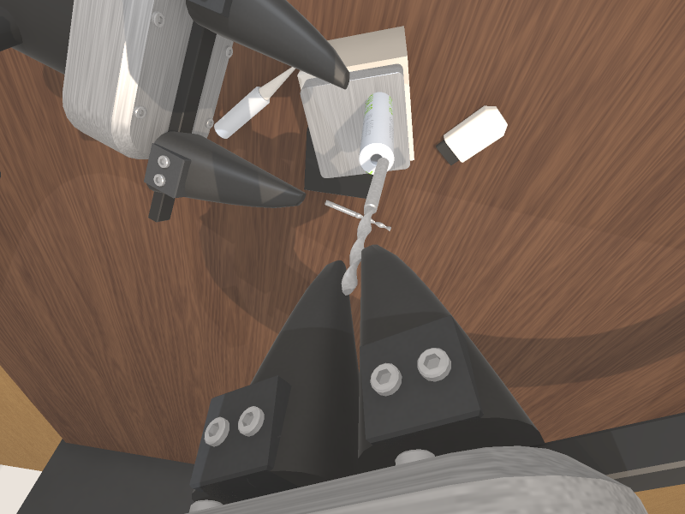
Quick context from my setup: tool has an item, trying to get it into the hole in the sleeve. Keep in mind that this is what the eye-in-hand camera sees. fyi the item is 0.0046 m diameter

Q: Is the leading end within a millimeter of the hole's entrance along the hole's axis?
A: No
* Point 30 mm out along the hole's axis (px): (374, 201)
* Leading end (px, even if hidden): (383, 162)
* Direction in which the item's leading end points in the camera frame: [0.23, -0.72, 0.66]
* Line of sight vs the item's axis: 34°
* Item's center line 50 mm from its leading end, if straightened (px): (381, 246)
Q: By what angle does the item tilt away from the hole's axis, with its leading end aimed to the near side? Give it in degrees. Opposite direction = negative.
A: 4
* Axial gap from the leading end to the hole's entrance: 7.1 mm
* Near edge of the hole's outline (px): (376, 154)
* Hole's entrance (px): (376, 160)
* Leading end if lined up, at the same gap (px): (375, 168)
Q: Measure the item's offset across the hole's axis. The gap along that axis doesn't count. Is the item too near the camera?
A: Yes
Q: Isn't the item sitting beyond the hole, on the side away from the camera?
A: No
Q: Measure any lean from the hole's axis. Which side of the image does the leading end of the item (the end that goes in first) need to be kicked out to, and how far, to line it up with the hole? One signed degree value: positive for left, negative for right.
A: 8°
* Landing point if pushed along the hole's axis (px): (383, 153)
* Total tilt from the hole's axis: 9°
